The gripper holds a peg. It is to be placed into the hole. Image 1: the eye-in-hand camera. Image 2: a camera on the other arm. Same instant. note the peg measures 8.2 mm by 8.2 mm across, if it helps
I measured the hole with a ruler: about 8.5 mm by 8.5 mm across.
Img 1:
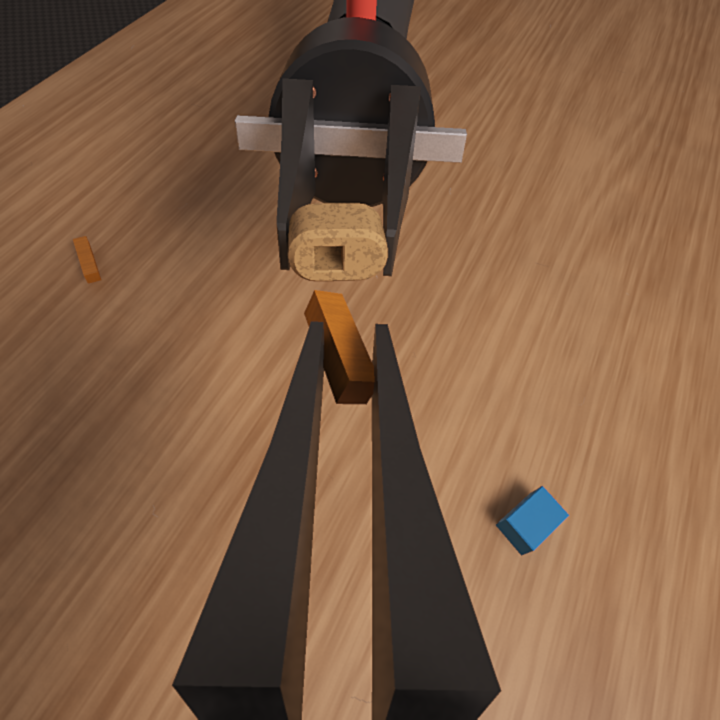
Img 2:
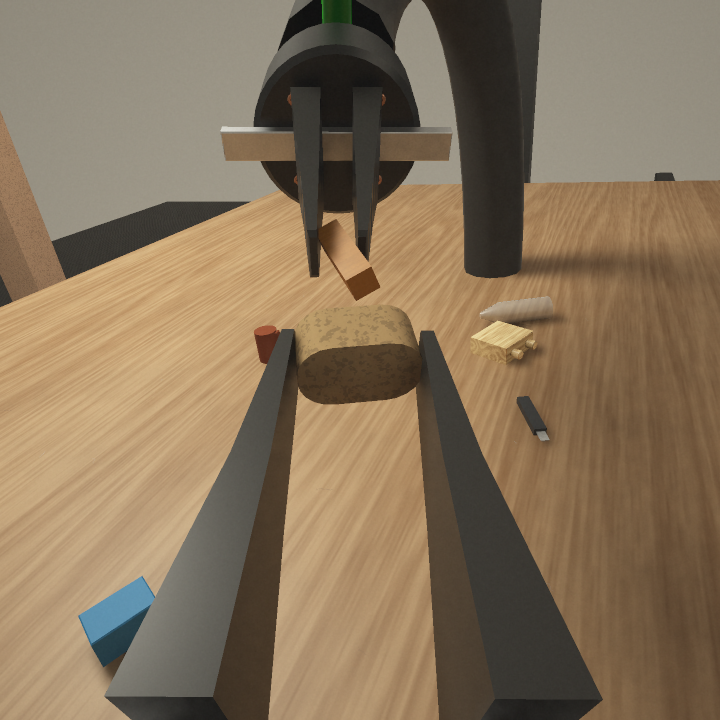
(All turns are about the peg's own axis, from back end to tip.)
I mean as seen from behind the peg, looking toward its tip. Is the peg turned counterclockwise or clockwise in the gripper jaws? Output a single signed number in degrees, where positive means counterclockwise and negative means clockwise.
-22
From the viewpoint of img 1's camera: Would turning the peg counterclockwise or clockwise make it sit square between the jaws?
counterclockwise
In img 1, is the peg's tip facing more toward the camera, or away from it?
away
